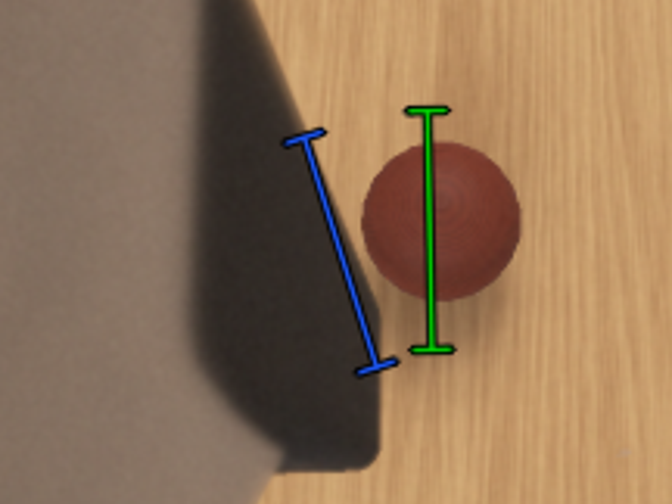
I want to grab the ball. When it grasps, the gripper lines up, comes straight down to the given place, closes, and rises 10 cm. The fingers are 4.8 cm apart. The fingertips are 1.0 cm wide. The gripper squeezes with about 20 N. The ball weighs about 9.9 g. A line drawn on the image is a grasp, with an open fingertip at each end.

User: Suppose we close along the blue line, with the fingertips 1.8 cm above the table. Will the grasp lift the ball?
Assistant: No
